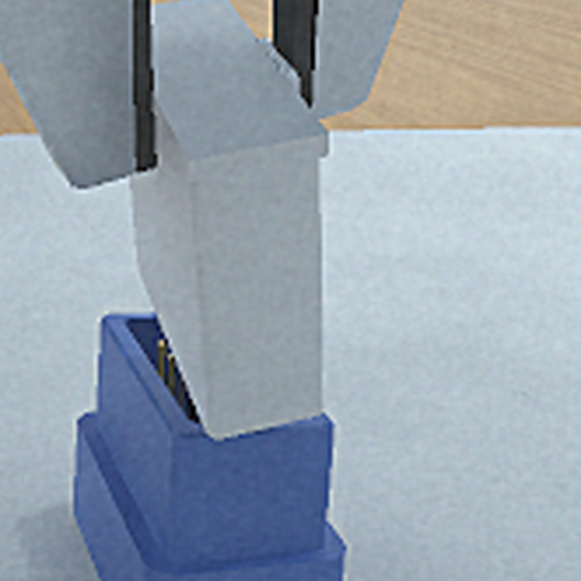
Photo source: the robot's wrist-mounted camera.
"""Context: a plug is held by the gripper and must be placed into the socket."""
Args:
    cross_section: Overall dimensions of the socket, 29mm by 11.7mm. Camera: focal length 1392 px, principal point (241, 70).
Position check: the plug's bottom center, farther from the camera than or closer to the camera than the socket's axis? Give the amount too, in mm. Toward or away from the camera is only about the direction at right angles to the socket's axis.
Closer, 9.3 mm
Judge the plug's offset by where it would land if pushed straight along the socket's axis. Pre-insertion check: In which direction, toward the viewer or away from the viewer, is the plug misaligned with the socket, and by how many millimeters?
Toward the viewer, 9.3 mm
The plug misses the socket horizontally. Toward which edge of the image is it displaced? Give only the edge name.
right
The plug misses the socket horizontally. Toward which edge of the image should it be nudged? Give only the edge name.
left
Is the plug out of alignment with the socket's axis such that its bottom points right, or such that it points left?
Right
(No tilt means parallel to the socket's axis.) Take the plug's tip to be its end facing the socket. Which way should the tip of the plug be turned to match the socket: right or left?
Left
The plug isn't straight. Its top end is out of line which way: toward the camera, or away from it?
toward
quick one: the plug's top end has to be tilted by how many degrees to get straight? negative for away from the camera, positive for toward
-18°
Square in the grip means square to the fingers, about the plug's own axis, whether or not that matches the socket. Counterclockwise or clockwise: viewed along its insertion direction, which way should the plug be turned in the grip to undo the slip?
It should be turned counterclockwise in the grip.
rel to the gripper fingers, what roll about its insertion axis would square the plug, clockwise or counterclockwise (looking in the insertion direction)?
counterclockwise
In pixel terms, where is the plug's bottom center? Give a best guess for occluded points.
(224, 335)
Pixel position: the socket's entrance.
(208, 363)
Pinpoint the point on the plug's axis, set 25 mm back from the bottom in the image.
(210, 105)
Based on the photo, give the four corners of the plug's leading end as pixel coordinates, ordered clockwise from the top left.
(135, 267), (236, 246), (328, 415), (210, 444)
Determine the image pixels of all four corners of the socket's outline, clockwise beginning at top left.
(121, 318), (221, 314), (310, 417), (191, 424)
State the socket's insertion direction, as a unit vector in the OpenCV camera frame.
[-0.07, 0.99, 0.16]
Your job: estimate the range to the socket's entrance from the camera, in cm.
14.7 cm
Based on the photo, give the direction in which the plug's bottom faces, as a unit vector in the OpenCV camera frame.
[0.04, 0.89, 0.45]
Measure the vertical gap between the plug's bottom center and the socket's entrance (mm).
6.5 mm
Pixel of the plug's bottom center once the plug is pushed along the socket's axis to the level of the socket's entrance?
(220, 400)
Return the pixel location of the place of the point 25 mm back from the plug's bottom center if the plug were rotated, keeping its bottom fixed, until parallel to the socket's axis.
(242, 78)
